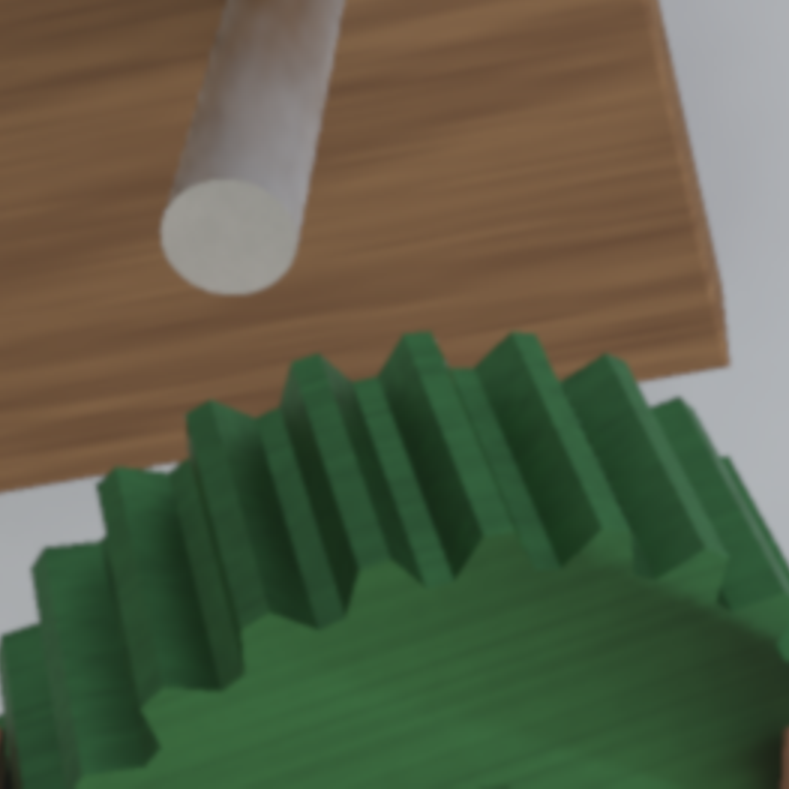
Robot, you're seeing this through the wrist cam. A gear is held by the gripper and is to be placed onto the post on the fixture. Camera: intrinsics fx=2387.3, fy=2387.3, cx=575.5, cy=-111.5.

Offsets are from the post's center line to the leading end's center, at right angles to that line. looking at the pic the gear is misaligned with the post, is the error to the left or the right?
to the right
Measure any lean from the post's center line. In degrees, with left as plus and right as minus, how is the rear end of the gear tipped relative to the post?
-18°
